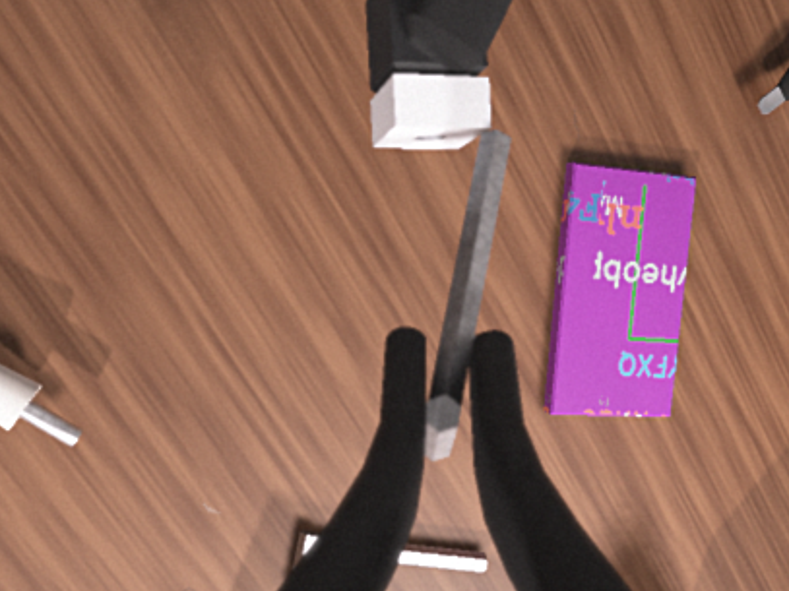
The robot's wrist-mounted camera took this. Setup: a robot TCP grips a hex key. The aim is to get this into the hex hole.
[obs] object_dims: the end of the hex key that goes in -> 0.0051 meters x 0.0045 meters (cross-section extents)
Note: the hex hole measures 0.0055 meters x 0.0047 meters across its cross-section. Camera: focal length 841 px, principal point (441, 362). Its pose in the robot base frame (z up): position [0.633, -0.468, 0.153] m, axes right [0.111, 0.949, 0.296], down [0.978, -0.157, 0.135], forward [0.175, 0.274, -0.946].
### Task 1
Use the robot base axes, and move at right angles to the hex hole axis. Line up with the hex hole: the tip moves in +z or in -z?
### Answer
-z

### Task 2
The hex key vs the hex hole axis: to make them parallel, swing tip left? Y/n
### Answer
yes

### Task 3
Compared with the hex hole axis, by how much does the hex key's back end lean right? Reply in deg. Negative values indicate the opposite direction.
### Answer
-12.4

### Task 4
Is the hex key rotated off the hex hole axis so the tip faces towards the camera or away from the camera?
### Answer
away

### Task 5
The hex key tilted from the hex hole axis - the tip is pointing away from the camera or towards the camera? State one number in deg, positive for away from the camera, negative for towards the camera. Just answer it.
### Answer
23.2

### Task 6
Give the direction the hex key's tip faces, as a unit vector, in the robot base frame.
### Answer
[-0.83, 0.41, -0.38]

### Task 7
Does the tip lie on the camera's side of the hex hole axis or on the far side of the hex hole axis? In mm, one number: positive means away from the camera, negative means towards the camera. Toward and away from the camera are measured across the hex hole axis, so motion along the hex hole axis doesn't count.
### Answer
-3.2

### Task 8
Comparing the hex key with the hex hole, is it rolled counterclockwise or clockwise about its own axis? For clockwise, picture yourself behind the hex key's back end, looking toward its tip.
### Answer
counterclockwise

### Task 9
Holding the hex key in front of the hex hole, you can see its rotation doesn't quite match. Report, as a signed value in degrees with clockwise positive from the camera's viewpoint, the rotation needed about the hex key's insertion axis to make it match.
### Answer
+15.7 degrees

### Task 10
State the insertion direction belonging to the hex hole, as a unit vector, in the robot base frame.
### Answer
[-0.99, 0.09, -0.09]

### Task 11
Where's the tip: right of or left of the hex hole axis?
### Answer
right

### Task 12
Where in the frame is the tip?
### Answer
(495, 138)

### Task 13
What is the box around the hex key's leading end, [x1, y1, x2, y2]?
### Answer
[480, 128, 511, 147]

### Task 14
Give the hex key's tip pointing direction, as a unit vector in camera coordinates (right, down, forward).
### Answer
[0.18, -0.93, 0.32]

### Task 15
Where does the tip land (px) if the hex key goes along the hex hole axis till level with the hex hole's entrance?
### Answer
(495, 129)

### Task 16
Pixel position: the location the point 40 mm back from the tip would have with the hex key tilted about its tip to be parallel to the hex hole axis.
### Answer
(507, 408)
